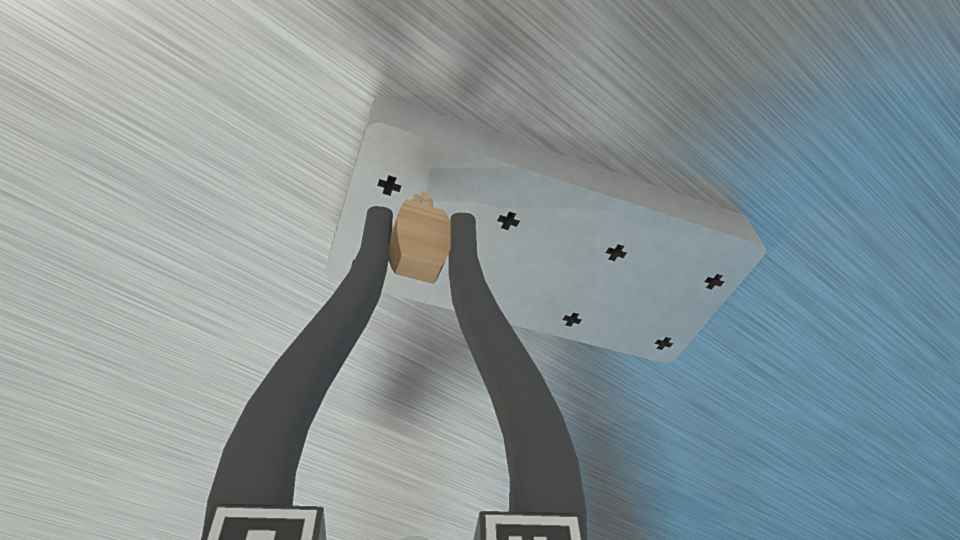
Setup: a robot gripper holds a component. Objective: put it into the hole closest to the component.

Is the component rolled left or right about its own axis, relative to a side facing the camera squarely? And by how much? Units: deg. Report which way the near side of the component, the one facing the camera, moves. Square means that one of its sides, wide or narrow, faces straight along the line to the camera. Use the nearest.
Right, 14°
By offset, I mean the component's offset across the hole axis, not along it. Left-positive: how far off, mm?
-10 mm
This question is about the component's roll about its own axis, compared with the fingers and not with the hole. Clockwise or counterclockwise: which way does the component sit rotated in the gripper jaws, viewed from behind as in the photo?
Clockwise
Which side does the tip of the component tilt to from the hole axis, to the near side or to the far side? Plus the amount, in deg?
0°
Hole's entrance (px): (389, 185)
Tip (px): (422, 198)
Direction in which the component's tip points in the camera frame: [-0.03, -0.64, 0.77]
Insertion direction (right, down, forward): [-0.03, -0.65, 0.76]
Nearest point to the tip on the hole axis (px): (387, 196)
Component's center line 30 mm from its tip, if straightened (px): (418, 263)
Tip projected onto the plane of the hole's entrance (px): (423, 187)
